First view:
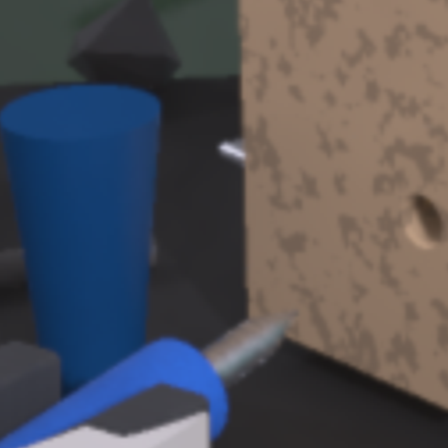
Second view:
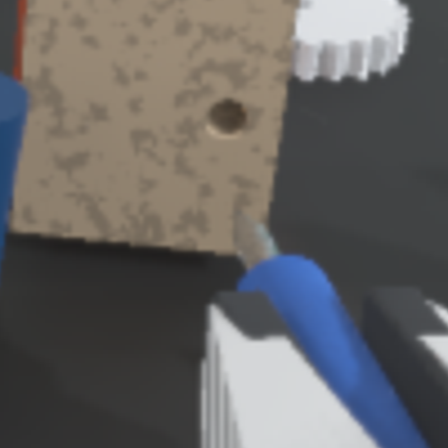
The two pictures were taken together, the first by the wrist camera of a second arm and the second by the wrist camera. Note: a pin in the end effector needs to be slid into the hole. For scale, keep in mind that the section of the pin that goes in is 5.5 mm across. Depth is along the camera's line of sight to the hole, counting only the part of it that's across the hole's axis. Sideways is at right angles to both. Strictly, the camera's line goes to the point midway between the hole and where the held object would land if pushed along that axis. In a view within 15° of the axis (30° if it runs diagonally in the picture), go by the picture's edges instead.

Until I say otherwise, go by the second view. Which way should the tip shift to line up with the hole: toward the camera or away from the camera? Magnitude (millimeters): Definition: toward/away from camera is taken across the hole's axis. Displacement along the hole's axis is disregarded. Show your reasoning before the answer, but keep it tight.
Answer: The second view: tip at (236, 211), hole at (227, 119)
The first view: tip at (296, 312), hole at (421, 221)
Let g be the gap along the axis, d the offset away from the second view's camera, and s the offset to the right in the second view
s ≈ -0.9 mm
In the second view it looks 14.7 mm out along the axis: 0.45 g + 0.89 d = 14.7
In the first view it looks 19.2 mm out along the axis: 0.75 g + 0.21 d - 0.63 s = 19.2
Solving: g = 23.6 mm, d = 4.6 mm
Answer: Toward, 4.6 mm
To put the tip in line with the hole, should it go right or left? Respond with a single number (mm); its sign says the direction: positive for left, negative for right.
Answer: -0.9
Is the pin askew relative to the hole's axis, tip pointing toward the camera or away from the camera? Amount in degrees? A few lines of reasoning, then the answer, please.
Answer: Tip at (236, 211)
30 mm back along its center line: (296, 322)
If it were straight, that would be at (253, 318)
The difference has a component of 10.7 px away from the camera
At about 5.99 px/mm, that's 10.7 / 5.99 = 1.8 mm
Its back end leans asin(1.8 / 30) = 3° that way, so its tip points toward the camera
Answer: Toward, 3 degrees
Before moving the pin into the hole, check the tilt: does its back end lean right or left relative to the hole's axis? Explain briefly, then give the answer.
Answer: Tip at (236, 211)
30 mm back along its center line: (296, 322)
If it were straight, that would be at (253, 318)
The difference has a component of 42.1 px right
At about 7.28 px/mm, that's 42.1 / 7.28 = 5.8 mm
Its back end leans asin(5.8 / 30) = 11° that way, so its tip points left
Answer: Right
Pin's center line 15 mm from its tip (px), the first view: (223, 362)
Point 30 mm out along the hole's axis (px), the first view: (256, 295)
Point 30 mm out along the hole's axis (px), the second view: (241, 205)
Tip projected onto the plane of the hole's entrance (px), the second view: (225, 143)
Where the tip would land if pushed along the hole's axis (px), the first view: (423, 253)
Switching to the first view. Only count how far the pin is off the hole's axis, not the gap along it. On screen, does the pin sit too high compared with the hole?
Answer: No
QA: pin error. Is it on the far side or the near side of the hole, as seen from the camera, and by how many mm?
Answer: Far side, 2.4 mm
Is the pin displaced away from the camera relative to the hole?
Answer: Yes
